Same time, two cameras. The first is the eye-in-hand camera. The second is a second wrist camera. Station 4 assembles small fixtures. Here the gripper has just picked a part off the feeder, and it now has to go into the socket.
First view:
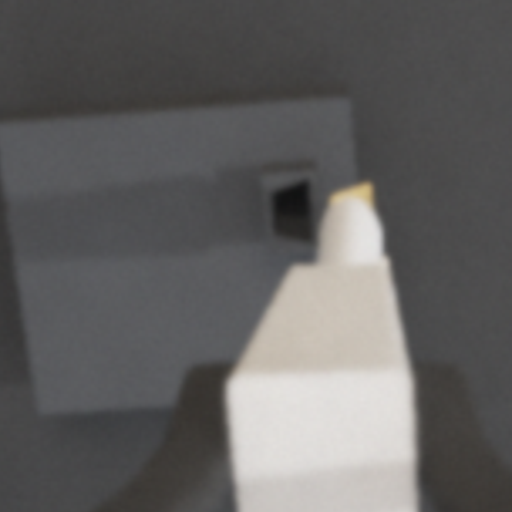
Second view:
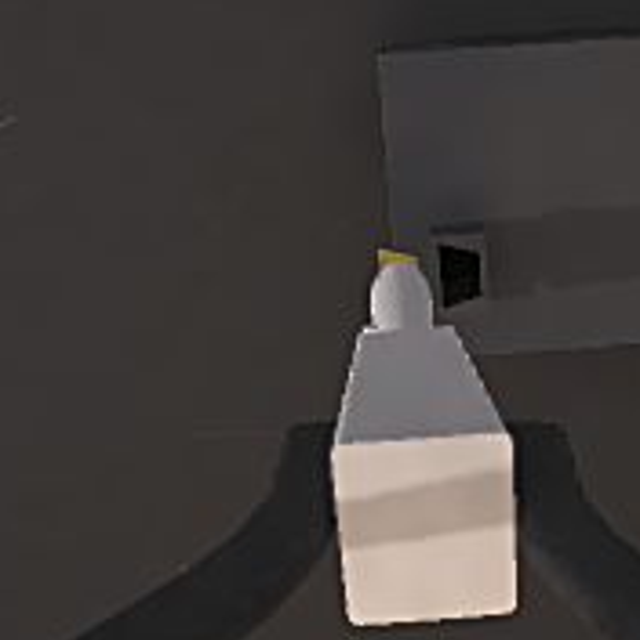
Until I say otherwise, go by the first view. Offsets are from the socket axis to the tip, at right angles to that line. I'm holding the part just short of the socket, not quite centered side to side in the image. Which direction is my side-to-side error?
Rightward.
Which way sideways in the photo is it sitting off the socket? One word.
right
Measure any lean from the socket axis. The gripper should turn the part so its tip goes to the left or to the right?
So the tip goes to the left.
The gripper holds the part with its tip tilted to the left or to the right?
The tip is tilted to the right.
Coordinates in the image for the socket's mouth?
(291, 212)
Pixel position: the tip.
(353, 216)
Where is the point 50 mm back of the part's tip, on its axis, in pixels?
(341, 323)
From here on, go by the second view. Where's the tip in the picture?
(398, 279)
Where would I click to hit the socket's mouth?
(460, 275)
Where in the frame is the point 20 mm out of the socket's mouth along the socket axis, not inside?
(464, 310)
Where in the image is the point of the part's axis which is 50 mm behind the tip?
(410, 387)
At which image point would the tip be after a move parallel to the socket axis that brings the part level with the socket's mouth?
(398, 275)
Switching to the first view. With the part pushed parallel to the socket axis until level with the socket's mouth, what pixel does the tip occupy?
(353, 212)
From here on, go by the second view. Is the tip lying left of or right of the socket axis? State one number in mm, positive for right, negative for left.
-11
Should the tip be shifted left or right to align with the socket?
Right
